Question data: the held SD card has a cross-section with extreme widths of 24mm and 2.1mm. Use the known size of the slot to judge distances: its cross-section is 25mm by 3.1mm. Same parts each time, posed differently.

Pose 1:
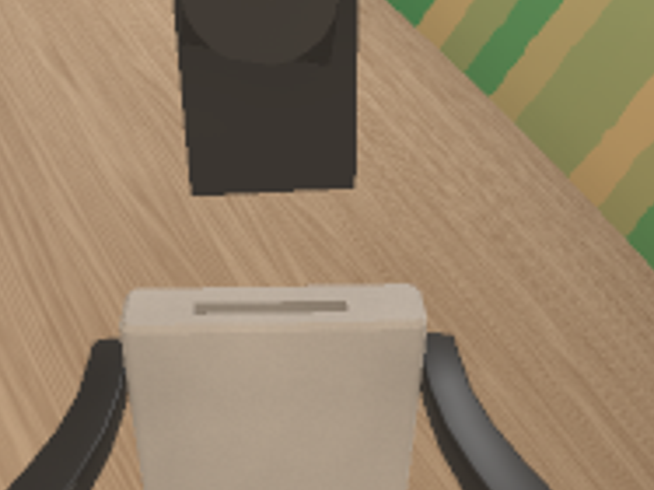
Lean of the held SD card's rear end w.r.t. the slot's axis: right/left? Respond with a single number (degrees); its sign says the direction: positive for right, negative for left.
-1
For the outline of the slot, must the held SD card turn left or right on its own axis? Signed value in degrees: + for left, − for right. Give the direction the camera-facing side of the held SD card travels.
2
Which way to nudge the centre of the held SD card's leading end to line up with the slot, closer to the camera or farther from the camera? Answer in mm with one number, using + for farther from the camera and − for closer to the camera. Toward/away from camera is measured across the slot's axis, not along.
2.4
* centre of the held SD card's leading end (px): (273, 189)

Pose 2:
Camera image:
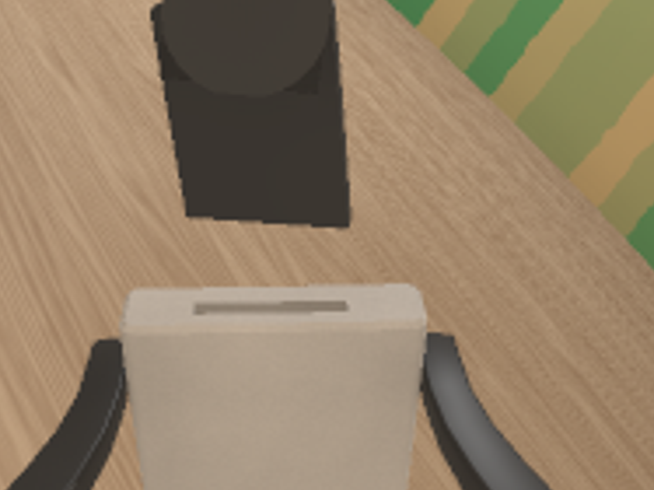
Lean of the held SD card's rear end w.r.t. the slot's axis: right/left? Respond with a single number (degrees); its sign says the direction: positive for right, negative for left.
-5
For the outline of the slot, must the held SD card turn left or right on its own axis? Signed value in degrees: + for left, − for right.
-17
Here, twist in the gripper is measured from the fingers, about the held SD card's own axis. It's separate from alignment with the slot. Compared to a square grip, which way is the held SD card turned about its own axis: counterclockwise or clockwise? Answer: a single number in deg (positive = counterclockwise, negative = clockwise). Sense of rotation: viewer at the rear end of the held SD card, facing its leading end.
-18
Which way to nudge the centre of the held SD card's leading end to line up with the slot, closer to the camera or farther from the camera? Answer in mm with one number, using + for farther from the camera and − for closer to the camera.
8.0
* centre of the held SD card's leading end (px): (267, 220)

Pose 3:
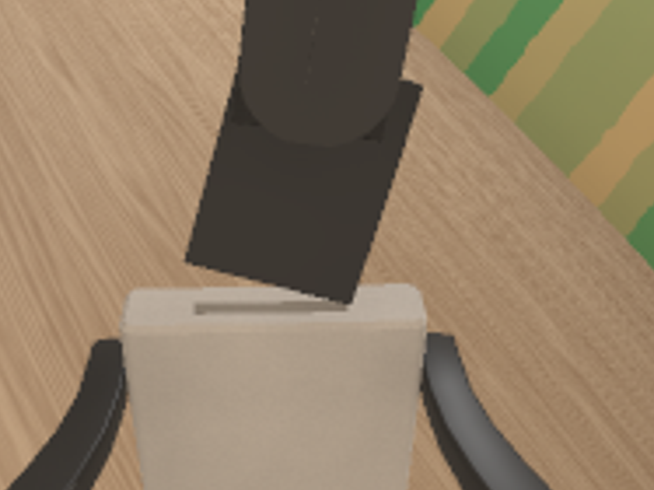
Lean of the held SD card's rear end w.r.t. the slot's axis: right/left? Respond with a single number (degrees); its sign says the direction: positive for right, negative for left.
17
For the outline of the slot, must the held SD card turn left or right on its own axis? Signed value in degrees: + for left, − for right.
0
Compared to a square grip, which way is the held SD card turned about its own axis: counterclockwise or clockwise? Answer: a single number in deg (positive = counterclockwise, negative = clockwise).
-2
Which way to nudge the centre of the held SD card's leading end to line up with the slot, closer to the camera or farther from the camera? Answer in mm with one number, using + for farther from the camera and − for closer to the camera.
14.9
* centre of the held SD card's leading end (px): (268, 282)

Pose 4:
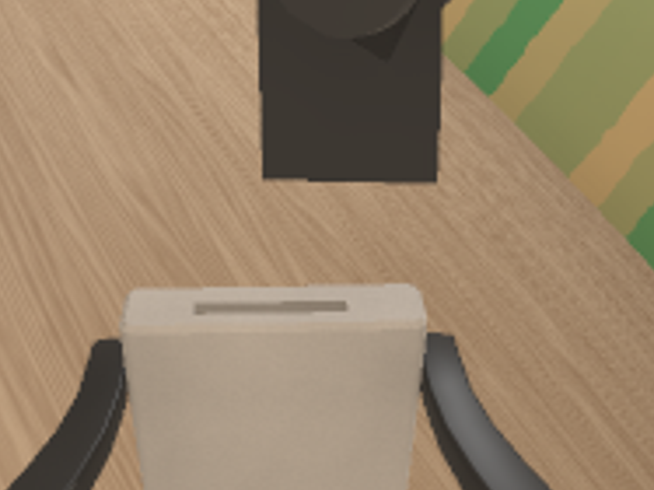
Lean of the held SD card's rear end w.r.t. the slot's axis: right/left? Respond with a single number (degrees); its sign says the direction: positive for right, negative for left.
-1
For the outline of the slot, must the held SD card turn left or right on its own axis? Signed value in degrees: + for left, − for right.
-7
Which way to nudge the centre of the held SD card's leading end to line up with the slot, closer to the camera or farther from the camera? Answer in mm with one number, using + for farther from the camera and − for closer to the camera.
8.3
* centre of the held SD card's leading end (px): (349, 179)

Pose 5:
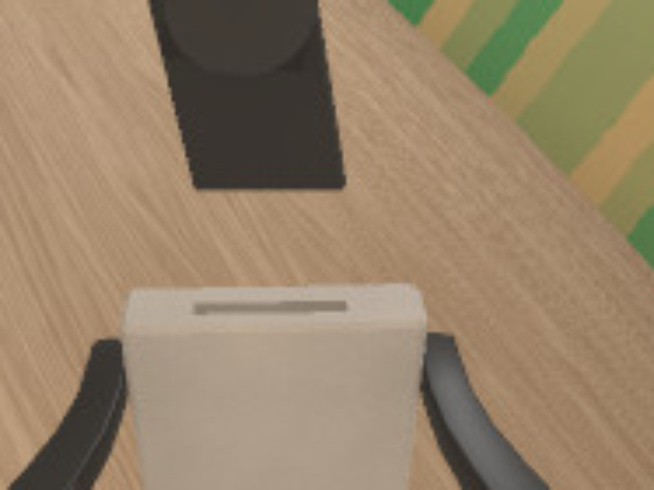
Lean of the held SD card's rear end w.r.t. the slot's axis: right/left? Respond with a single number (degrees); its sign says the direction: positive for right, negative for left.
-9
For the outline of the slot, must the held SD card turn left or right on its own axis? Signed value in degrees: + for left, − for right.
-17
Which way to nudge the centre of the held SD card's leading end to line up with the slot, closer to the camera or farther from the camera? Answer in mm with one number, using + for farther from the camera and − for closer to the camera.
-3.0
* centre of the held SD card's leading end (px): (268, 187)

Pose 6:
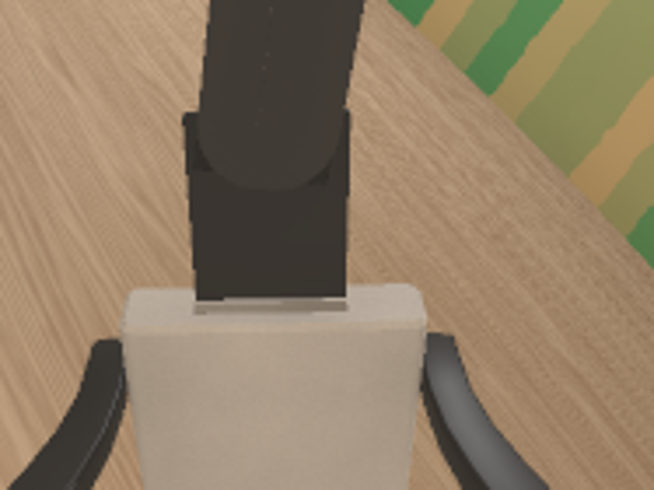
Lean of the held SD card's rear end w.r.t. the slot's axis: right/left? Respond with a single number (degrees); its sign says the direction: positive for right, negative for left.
0
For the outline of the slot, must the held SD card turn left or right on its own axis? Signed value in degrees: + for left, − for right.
0
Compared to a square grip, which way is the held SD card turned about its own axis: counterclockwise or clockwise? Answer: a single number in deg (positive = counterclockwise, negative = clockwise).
0
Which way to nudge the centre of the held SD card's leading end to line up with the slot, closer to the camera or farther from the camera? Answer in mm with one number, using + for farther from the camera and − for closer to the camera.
0.0
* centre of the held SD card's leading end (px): (270, 296)
